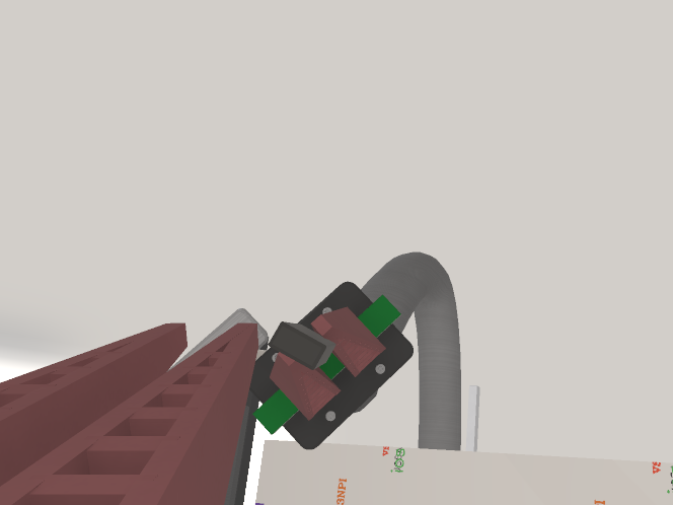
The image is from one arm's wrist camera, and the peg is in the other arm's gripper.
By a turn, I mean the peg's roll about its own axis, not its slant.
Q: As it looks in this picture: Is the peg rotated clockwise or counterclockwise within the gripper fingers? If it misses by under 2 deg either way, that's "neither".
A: counterclockwise
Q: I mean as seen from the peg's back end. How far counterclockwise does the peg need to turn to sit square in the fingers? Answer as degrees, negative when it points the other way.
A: 18
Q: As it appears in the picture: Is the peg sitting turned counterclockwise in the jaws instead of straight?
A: yes
